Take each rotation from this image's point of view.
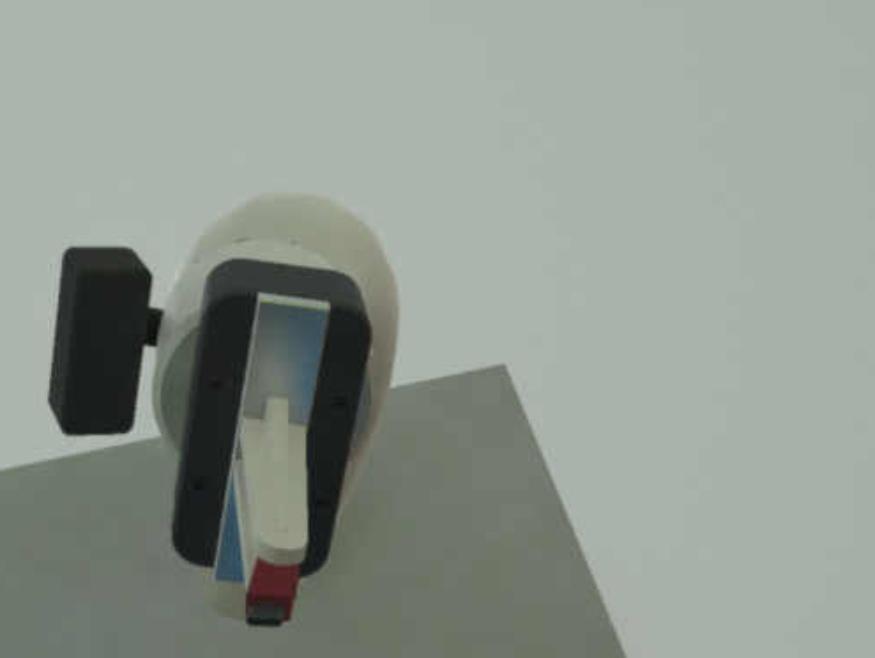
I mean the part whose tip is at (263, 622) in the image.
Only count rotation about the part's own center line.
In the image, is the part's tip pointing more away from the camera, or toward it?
Toward

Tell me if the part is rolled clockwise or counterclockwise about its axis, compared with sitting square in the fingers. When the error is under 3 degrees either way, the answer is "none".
Counterclockwise
